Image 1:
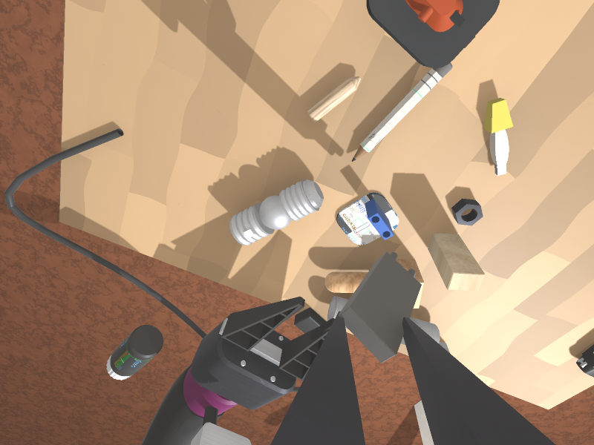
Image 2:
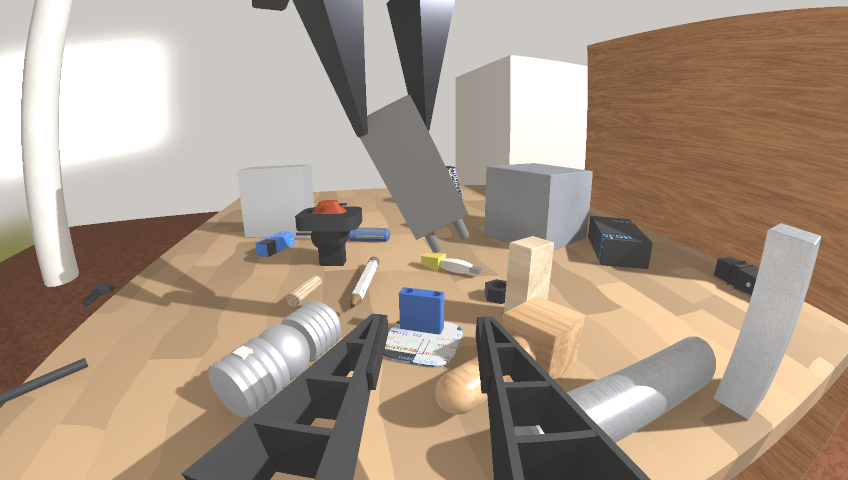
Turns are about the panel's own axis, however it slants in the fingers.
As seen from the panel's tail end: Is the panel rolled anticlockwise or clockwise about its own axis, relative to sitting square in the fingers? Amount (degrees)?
32° clockwise
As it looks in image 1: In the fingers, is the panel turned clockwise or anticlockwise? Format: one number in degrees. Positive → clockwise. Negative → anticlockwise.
+32
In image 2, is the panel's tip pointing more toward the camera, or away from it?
away
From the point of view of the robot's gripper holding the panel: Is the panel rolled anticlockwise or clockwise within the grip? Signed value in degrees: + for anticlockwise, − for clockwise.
-32
